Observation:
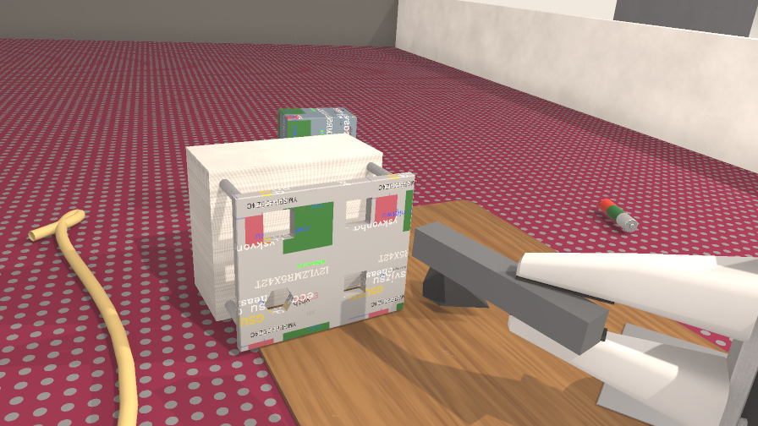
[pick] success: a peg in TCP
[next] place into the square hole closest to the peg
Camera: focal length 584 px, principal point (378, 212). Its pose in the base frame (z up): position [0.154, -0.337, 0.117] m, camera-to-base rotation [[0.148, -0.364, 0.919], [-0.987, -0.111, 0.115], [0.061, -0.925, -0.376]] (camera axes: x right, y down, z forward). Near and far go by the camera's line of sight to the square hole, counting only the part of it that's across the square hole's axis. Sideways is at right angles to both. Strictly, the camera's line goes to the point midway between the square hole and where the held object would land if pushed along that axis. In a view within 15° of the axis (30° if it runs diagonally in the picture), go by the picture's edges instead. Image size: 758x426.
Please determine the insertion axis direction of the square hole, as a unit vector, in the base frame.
[0.78, 0.63, 0.00]
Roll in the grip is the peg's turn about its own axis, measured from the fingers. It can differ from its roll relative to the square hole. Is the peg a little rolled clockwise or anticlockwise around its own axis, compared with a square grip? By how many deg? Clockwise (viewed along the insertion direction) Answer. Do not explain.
0°
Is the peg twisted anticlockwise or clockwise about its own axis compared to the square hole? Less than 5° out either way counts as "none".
none
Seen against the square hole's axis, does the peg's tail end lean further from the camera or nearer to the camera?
further
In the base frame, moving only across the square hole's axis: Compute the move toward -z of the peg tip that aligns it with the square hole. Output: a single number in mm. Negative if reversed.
3.5
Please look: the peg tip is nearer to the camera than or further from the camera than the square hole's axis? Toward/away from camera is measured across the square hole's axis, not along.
further
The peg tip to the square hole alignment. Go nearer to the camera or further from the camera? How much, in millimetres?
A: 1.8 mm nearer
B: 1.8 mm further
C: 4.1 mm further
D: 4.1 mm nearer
D
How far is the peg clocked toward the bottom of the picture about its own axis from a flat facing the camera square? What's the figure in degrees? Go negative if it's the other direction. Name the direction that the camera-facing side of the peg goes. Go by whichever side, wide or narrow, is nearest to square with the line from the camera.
33
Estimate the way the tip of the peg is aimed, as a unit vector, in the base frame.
[0.65, 0.76, 0.05]
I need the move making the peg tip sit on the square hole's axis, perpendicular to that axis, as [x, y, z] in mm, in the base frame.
[-4.9, 6.1, -3.5]
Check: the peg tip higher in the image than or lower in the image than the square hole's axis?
higher
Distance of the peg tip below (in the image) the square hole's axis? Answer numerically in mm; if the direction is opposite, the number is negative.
-7.6
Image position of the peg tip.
(424, 238)
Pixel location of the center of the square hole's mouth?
(358, 212)
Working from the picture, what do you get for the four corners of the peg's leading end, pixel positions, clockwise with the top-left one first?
(415, 228), (436, 221), (433, 248), (411, 255)
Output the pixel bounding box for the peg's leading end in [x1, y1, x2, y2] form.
[411, 221, 436, 255]
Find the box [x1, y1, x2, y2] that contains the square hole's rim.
[345, 197, 372, 228]
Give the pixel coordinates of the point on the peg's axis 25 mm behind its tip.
(469, 263)
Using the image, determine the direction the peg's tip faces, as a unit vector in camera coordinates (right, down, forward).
[-0.65, -0.36, 0.66]
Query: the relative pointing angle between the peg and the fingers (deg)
23
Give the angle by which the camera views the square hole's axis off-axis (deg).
36
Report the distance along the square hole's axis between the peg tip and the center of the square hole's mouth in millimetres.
42.8 mm
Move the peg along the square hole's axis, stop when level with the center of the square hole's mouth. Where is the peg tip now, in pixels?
(373, 203)
